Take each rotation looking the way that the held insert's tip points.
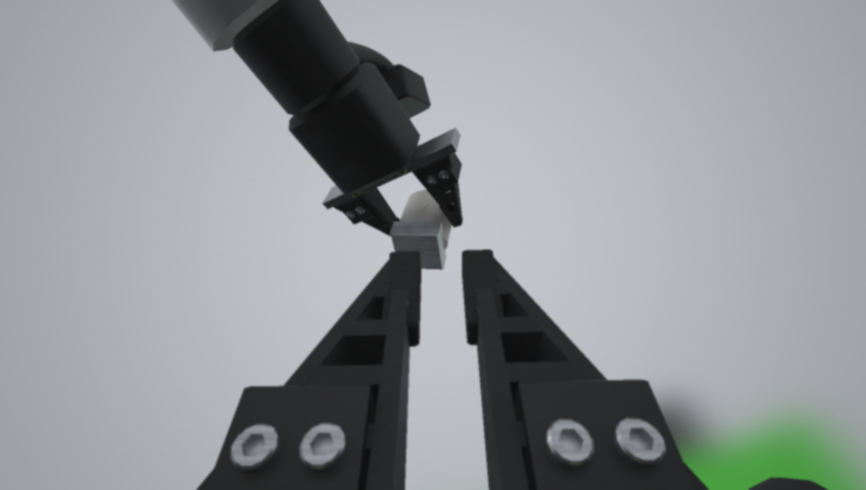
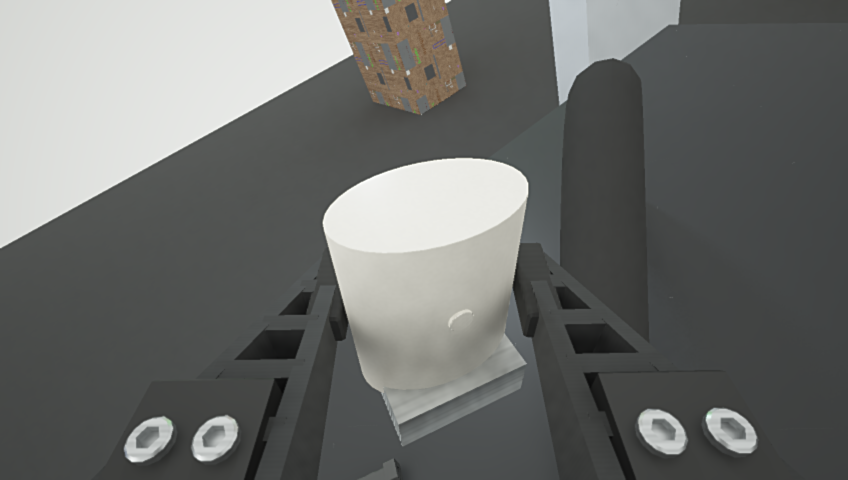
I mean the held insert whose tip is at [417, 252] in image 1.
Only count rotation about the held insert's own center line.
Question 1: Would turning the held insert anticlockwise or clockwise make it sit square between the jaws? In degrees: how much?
clockwise, 25°
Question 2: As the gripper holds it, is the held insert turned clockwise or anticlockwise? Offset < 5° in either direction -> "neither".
anticlockwise
